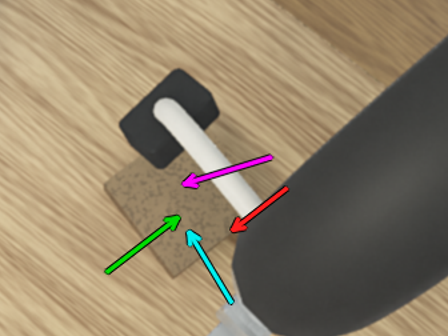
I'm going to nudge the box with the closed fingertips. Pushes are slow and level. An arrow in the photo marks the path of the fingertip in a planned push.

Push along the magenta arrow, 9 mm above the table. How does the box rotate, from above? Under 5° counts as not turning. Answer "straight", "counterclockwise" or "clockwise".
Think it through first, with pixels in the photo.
The push goes from (270, 157) to (184, 183).
In the photo, it goes mostly left.
The center of mass is at (184, 196).
The push's line passes above the center of mass.
Pushing left, above the center of mass, turns it counterclockwise.
Answer: counterclockwise
